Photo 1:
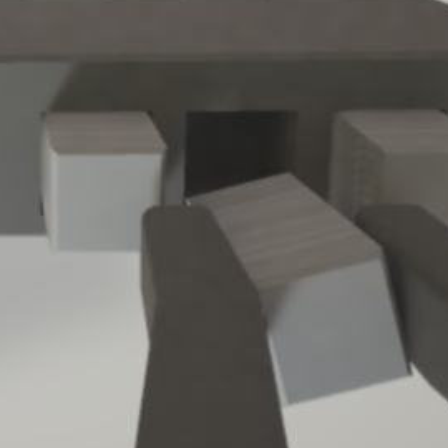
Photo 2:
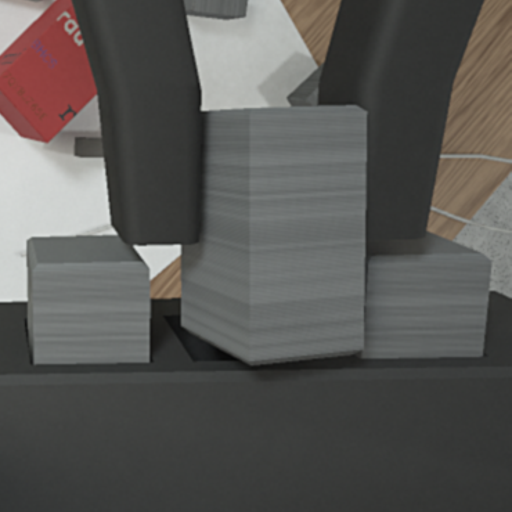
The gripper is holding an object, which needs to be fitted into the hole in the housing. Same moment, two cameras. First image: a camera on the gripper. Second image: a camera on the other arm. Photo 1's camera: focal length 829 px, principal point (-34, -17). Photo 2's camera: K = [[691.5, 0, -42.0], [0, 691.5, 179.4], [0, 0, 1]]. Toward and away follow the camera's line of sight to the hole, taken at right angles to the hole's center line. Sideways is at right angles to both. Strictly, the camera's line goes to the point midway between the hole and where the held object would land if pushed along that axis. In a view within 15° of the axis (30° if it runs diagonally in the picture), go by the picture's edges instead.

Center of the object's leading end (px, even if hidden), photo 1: (247, 233)
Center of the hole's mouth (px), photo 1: (240, 163)
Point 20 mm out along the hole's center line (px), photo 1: (286, 223)
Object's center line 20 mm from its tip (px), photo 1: (297, 290)
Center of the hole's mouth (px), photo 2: (234, 335)
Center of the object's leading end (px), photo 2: (266, 342)
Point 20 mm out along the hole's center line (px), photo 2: (239, 203)
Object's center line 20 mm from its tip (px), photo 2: (266, 192)
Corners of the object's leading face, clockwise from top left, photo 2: (189, 332), (278, 323), (352, 354), (251, 365)
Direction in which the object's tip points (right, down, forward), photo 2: [0.03, 1.00, 0.07]
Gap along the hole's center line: 3.2 mm
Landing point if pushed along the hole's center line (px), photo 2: (265, 365)
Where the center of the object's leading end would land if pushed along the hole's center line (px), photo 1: (241, 223)

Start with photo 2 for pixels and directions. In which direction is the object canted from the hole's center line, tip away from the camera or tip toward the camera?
Toward

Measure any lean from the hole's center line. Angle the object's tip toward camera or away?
away

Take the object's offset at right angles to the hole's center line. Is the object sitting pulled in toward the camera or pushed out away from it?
Pulled in toward the camera, 9.0 mm.

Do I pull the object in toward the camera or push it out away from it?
Push it out away from the camera, 9.0 mm.

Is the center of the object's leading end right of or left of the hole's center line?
Right

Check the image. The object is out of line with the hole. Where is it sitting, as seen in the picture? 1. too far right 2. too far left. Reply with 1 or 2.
1

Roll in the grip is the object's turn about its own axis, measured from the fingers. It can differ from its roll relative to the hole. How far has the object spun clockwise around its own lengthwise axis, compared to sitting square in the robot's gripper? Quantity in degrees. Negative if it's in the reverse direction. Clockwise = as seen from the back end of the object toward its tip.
-14

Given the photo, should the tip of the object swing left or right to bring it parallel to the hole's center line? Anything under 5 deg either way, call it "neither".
neither

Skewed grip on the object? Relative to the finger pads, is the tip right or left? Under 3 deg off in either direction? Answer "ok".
ok

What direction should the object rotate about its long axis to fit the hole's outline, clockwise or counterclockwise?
Clockwise

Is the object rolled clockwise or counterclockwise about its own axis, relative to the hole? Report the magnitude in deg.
Counterclockwise, 14 deg
